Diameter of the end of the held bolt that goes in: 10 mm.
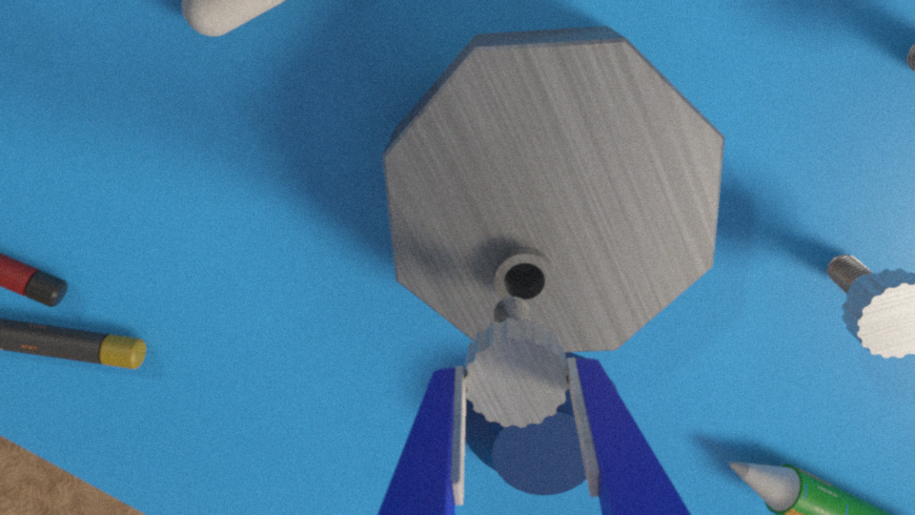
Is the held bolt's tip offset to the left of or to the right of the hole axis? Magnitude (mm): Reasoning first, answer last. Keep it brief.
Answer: Leading end at (511, 311), hole at (524, 281)
Gap along the axis ≈ 7.1 mm
Pushed straight in, it lands at (510, 299)
Its miss has a component of 15.5 px to the left
Scale that way ≈ 3.57 px/mm
Offset = 15.5 / 3.57 = 4.3 mm
Answer: Left, 4.3 mm
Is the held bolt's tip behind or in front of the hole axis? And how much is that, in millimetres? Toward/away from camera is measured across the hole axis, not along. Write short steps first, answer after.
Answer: Leading end at (511, 311), hole at (524, 281)
Gap along the axis ≈ 7.1 mm
Pushed straight in, it lands at (510, 299)
Its miss has a component of 16.7 px away from the viewer
Scale that way ≈ 3.18 px/mm
Offset = 16.7 / 3.18 = 5.3 mm
Answer: Behind, 5.3 mm
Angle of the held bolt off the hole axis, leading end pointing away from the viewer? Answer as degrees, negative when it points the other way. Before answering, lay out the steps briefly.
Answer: Leading end at (511, 311)
30 mm back along its center line: (515, 370)
If it were straight, that would be at (517, 373)
The difference has a component of 2.7 px toward the viewer
At about 3.62 px/mm, that's 2.7 / 3.62 = 0.7 mm
Its back end leans asin(0.7 / 30) = 1° that way, so its leading end points away from the viewer
Answer: 1
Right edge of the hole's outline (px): (545, 279)
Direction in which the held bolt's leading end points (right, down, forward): [0.04, -0.39, 0.92]
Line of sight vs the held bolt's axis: 27°
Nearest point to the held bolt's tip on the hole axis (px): (526, 293)
